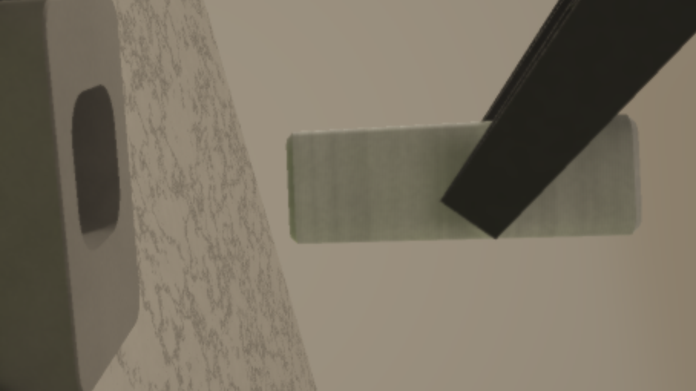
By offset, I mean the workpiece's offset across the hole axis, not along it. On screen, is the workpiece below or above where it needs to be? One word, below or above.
below
